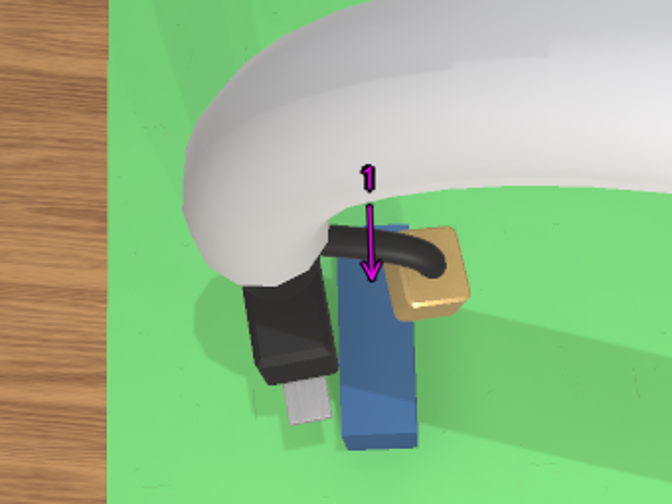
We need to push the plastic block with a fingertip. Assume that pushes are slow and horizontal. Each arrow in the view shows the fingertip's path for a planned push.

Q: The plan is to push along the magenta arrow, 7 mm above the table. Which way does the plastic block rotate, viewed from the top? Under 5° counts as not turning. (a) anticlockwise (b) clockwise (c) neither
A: c
